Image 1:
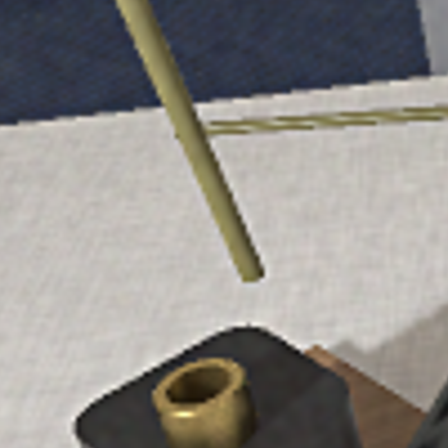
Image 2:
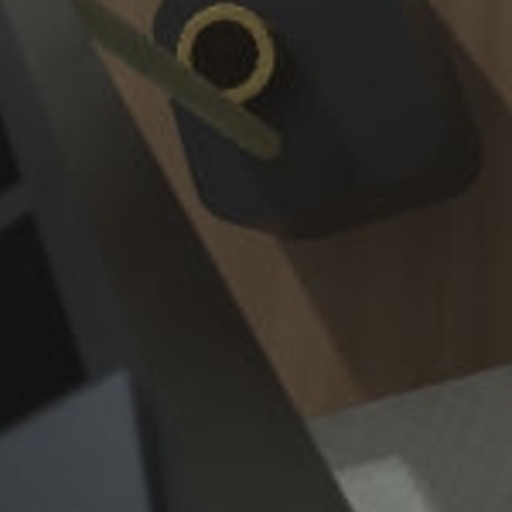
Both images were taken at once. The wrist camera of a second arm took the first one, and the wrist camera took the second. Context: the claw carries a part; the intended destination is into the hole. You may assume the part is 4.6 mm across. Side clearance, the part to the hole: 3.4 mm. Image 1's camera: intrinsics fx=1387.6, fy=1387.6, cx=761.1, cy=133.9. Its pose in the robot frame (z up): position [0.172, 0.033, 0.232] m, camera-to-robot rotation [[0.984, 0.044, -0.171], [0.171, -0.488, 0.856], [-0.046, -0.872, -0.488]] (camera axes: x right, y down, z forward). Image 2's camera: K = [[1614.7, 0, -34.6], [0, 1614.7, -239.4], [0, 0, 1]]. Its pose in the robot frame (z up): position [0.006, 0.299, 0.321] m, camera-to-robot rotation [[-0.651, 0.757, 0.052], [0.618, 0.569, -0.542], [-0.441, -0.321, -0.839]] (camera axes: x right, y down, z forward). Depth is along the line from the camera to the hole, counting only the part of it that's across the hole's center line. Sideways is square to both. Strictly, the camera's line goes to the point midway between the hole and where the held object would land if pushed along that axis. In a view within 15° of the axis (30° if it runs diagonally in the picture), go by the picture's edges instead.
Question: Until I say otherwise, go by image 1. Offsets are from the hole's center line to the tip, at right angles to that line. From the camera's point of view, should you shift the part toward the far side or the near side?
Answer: The near side
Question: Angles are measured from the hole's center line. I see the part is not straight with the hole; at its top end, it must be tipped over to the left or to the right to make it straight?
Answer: It must be tipped to the right.
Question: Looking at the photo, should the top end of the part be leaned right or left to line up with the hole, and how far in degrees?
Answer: Right, 7°
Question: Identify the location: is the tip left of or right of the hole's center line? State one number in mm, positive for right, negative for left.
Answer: 14.3
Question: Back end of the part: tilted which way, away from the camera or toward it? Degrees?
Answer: Toward the camera, 4°
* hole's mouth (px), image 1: [199, 385]
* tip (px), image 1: [253, 275]
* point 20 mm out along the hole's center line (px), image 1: [171, 296]
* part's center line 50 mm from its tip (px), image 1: [156, 54]
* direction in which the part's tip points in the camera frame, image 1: [0.12, 0.81, 0.58]
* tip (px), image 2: [265, 144]
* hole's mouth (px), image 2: [224, 54]
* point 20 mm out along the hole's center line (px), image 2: [183, 32]
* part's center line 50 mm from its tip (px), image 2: [129, 45]
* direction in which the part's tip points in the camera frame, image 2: [0.48, 0.43, 0.77]
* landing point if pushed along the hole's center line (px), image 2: [288, 153]
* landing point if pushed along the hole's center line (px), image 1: [267, 327]
